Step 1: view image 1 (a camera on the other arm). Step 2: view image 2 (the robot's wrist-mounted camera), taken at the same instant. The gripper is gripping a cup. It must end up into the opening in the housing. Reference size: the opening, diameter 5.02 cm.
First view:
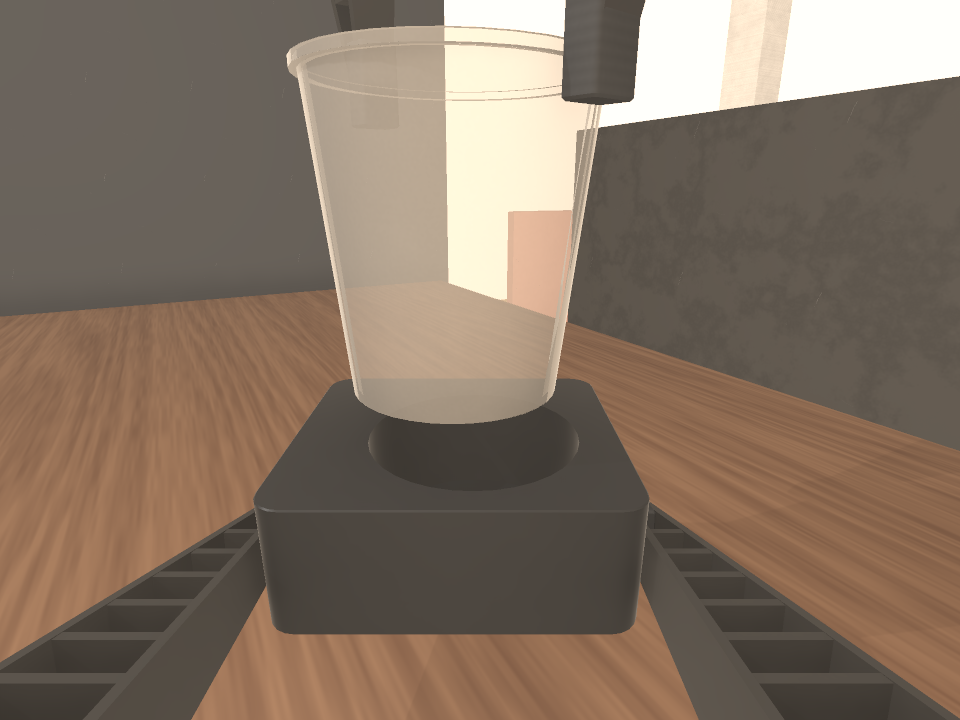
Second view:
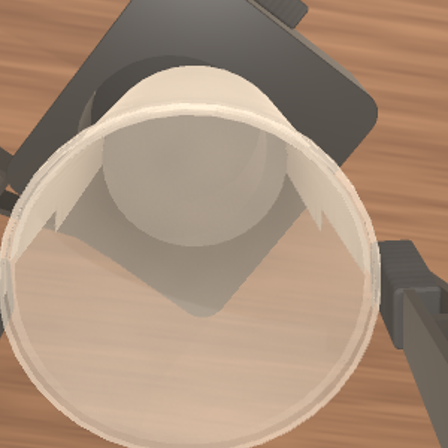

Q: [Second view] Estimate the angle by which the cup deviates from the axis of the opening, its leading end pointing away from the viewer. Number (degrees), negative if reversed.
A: -1
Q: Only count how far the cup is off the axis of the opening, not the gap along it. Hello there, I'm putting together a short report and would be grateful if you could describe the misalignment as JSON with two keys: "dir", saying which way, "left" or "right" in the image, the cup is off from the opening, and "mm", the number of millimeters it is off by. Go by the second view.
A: {"dir": "right", "mm": 6.2}
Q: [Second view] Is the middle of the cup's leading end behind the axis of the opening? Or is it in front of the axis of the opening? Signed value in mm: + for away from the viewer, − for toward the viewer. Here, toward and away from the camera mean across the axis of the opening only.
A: -1.5
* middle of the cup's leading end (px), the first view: (455, 382)
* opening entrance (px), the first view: (473, 434)
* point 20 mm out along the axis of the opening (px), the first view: (473, 355)
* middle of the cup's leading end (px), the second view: (195, 159)
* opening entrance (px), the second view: (171, 148)
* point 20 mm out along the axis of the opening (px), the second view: (168, 173)
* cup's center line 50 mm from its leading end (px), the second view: (192, 243)
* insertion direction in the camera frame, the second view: [-0.02, -0.20, 0.98]
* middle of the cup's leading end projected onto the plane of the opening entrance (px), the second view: (195, 145)
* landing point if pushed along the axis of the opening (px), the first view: (455, 426)
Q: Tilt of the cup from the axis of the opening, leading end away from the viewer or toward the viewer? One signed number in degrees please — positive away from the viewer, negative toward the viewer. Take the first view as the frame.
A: -1
